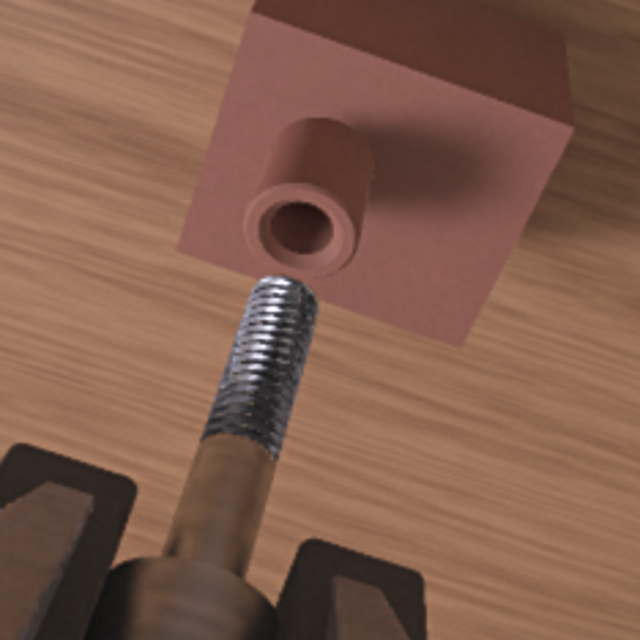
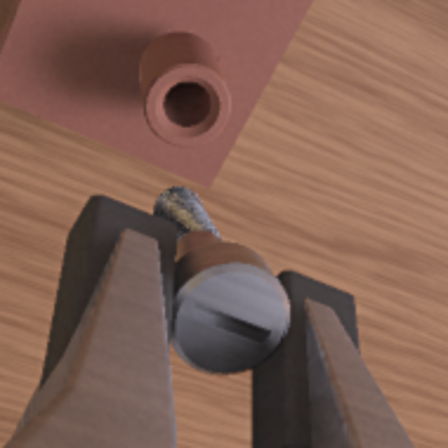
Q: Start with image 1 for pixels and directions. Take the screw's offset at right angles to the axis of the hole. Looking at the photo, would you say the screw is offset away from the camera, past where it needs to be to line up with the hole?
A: No
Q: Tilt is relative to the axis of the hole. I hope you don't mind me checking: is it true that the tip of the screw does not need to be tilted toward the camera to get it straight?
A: Yes
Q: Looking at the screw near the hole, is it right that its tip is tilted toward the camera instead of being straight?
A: Yes
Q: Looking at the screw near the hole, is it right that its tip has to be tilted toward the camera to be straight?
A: No
